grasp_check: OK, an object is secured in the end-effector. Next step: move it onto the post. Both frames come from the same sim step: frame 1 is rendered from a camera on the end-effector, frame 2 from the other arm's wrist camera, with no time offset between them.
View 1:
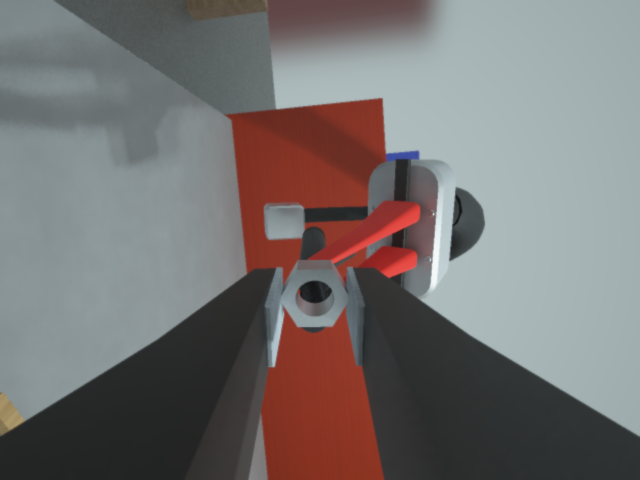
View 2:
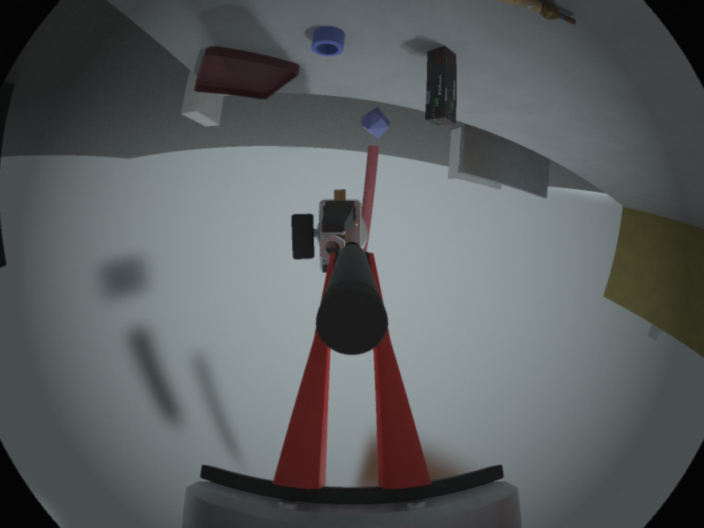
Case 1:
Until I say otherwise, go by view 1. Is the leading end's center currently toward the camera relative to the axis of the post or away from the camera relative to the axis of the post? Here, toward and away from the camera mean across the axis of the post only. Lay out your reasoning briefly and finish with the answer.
Leading end at (314, 286), post at (313, 319)
Gap along the axis ≈ 6.4 mm
Pushed straight on, it lands at (314, 280)
Its miss has a component of 39.0 px toward the camera
Scale that way ≈ 2.56 px/mm
Offset = 39.0 / 2.56 = 15.2 mm
So: Toward
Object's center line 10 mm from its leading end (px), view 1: (314, 298)
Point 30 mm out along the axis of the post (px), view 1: (313, 367)
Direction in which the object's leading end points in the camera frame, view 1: [-0.02, -0.24, 0.97]
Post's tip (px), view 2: (352, 249)
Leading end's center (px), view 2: (331, 248)
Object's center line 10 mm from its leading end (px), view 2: (332, 247)
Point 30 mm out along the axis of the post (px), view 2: (352, 244)
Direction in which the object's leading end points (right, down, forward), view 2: [0.00, 0.19, -0.98]
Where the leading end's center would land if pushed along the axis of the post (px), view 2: (331, 250)
